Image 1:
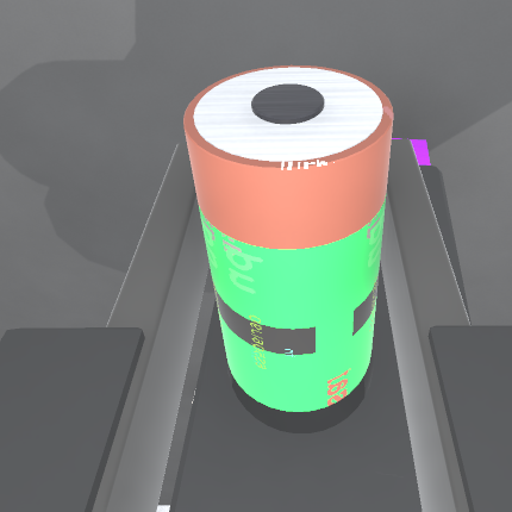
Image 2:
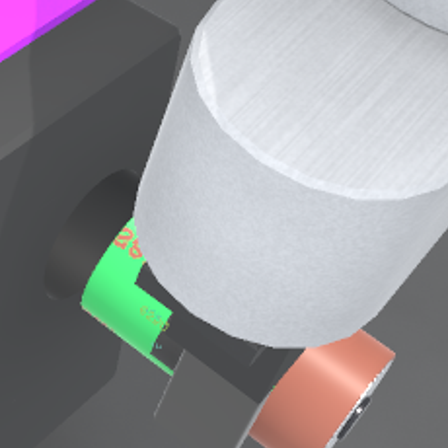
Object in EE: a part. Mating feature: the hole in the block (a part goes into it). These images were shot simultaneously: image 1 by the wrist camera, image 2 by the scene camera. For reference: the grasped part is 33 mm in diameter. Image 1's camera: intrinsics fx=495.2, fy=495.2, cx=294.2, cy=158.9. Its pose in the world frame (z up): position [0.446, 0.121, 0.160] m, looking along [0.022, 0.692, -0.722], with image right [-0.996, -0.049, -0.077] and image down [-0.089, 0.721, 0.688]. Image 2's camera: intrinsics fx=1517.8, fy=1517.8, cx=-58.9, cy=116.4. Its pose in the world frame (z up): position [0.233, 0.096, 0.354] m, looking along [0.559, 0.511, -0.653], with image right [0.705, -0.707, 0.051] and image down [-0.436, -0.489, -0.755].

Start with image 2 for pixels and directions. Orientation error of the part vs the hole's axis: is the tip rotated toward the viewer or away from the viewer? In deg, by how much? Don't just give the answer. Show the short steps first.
If it were straight, the part would be seen about 69° from end-on
It's seen about 78° from end-on
Its tail end leans 78 - 69 = 9° away from the viewer, so its tip points toward the viewer
So: Toward, 9°

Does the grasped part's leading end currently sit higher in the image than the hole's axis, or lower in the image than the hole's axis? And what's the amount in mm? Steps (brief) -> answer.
Tip at (124, 250), hole at (93, 235)
Gap along the axis ≈ 8.6 mm
Pushed straight in, it lands at (95, 230)
Its miss has a component of 4.7 px toward the top of the picture
Scale that way ≈ 4.32 px/mm
Offset = 4.7 / 4.32 = 1.1 mm
So: Higher, 1.1 mm

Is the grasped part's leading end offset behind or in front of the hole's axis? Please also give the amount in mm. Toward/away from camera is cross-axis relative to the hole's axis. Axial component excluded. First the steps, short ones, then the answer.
Image 2: tip at (124, 250), hole at (93, 235)
Image 1: tip at (298, 341), hole at (300, 354)
Let g be the gap along the axis, d the offset away from image 2's camera, and s the offset downward in image 2
s ≈ -1.1 mm
In image 2 it looks 7.8 mm out along the axis: 0.92 g + 0.38 d = 7.8
In image 1 it looks -0.5 mm across the axis (right is positive): -0.65 d + 0.76 s = -0.5
Solving: g = 8.7 mm, d = -0.5 mm
So: In front, 0.5 mm

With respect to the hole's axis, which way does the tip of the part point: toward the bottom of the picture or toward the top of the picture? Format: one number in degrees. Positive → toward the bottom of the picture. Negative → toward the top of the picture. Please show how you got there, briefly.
Tip at (124, 250)
50 mm back along its center line: (308, 385)
If it were straight, that would be at (310, 372)
The difference has a component of 11.4 px toward the bottom of the picture
At about 4.66 px/mm, that's 11.4 / 4.66 = 2.4 mm
Its tail end leans asin(2.4 / 50) = 3° that way, so its tip points toward the top of the picture
So: -3
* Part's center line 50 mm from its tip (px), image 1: (290, 163)
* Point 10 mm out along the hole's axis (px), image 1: (301, 334)
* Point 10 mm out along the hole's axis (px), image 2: (127, 257)
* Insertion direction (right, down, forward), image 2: [-0.73, -0.48, 0.49]
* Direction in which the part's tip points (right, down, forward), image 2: [-0.75, -0.55, 0.35]
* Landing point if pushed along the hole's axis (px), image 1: (297, 358)
